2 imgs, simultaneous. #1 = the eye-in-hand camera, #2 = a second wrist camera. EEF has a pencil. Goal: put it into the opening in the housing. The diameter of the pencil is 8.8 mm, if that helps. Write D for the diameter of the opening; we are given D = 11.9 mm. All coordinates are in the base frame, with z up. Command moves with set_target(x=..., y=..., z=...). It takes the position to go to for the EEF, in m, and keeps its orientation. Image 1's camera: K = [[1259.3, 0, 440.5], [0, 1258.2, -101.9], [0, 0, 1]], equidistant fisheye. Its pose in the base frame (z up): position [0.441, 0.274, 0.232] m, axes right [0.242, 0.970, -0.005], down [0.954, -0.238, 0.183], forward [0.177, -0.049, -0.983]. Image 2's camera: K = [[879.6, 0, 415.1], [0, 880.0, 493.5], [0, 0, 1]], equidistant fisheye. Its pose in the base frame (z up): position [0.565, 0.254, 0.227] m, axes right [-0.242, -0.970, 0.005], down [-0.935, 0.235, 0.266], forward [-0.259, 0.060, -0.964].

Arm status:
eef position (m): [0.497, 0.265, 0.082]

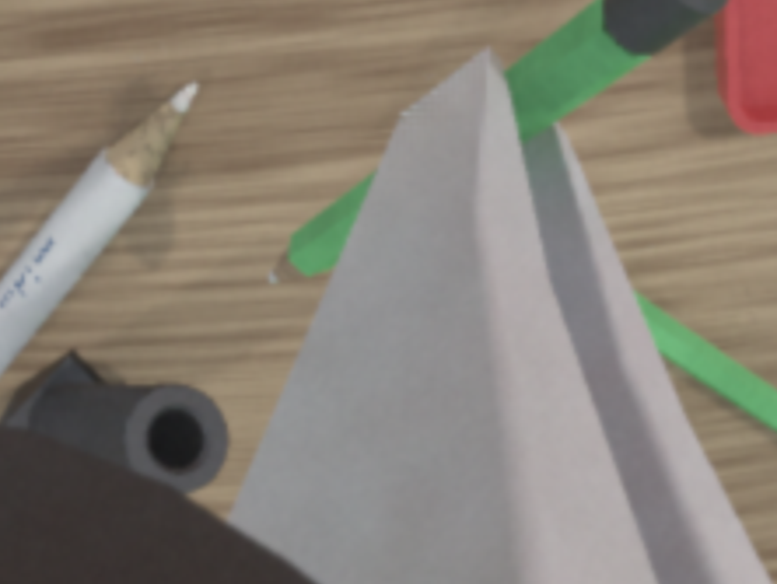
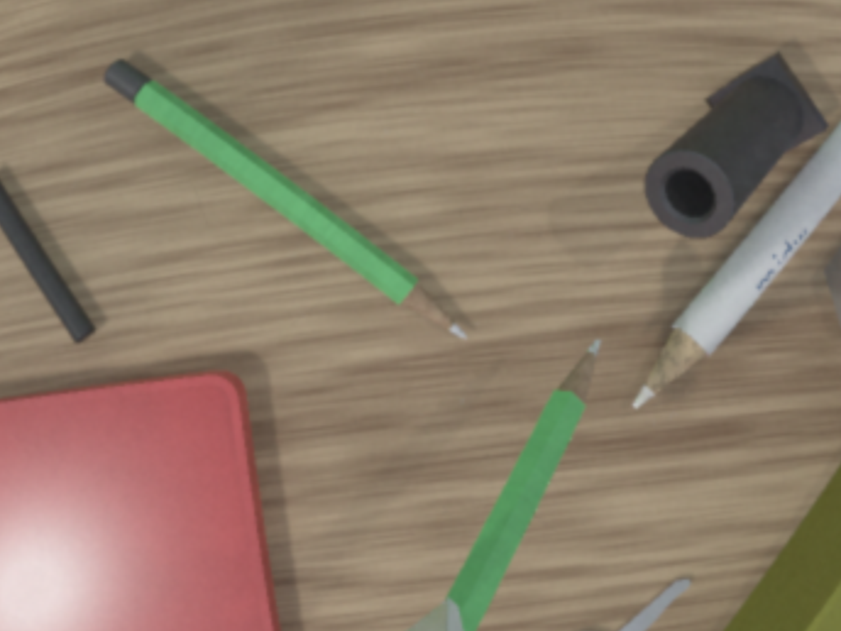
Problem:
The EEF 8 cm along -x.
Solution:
set_target(x=0.417, y=0.265, z=0.082)
